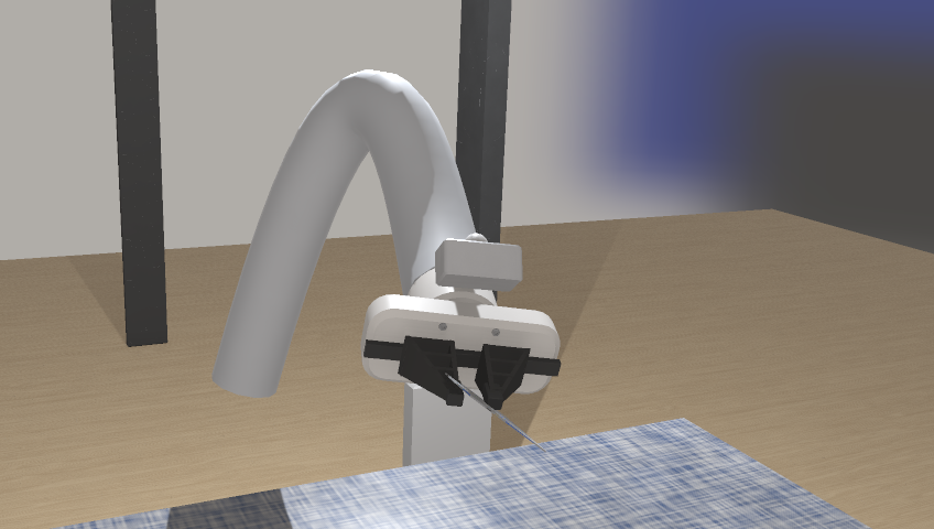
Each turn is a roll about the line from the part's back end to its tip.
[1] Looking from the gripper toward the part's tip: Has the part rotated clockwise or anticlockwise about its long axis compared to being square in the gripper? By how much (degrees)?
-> 30 degrees anticlockwise

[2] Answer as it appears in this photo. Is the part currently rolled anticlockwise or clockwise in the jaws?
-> Clockwise
